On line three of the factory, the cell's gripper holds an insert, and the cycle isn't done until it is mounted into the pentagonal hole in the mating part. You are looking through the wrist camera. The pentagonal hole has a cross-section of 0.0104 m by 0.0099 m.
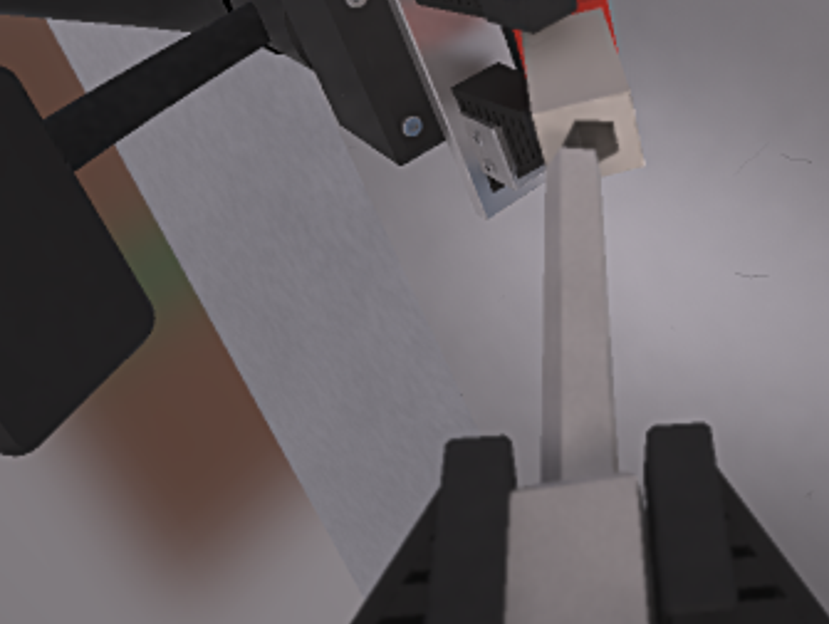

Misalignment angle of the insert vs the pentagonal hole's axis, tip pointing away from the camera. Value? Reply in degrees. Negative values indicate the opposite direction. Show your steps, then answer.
If it were straight, the insert would be seen about 38° from end-on
It's seen about 45° from end-on
Its tail end leans 45 - 38 = 7° away from the camera, so its tip points towards the camera
Final answer: -7
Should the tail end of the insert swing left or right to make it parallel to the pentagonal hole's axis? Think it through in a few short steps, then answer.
Tip at [574, 165]
50 mm back along its center line: [582, 500]
If it were straight, that would be at [632, 456]
The difference has a component of 59.4 px left
At about 9.54 px/mm, that's 59.4 / 9.54 = 6.2 mm
Its tail end leans asin(6.2 / 50) = 7° that way, so its tip points right
Final answer: right
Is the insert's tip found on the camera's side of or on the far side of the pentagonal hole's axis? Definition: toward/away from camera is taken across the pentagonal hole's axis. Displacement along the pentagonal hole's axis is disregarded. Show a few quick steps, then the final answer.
Tip at [574, 165], pentagonal hole at [590, 142]
Gap along the axis ≈ 7.7 mm
Pushed straight in, it lands at [568, 138]
Its miss has a component of 9.5 px towards the camera
Scale that way ≈ 4.87 px/mm
Offset = 9.5 / 4.87 = 2.0 mm
Final answer: camera's side
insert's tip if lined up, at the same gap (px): [597, 170]
